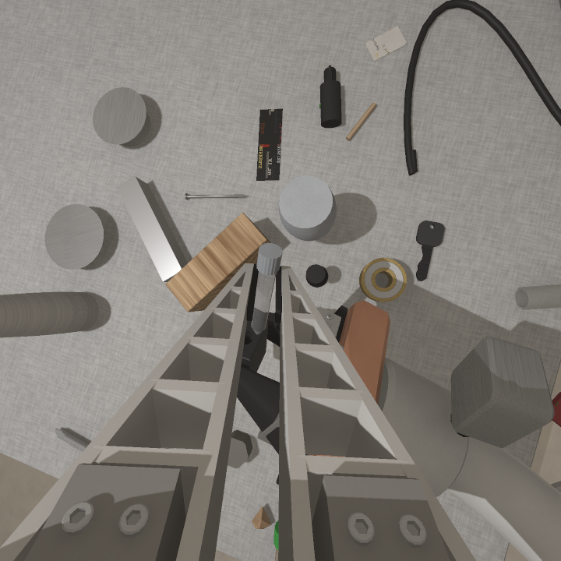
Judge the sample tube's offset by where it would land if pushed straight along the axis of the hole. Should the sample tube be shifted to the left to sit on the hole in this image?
Yes
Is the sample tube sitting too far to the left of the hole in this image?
No
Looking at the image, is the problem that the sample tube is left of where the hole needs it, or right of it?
It's right of it.
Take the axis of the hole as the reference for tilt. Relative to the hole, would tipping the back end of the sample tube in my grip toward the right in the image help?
No
